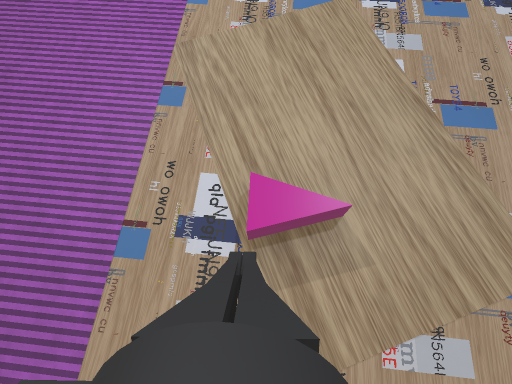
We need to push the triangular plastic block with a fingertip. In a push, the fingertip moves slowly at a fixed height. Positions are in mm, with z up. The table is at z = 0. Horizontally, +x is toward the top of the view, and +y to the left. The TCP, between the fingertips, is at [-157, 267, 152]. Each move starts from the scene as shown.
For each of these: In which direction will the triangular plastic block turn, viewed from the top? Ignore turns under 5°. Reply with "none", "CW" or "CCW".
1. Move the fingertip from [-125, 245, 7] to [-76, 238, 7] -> CW
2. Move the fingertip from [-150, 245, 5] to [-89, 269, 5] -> CW
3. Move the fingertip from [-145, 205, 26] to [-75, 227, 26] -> CCW
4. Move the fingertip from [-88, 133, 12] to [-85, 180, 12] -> none
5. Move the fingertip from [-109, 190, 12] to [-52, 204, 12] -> CCW
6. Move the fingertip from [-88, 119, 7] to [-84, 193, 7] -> none
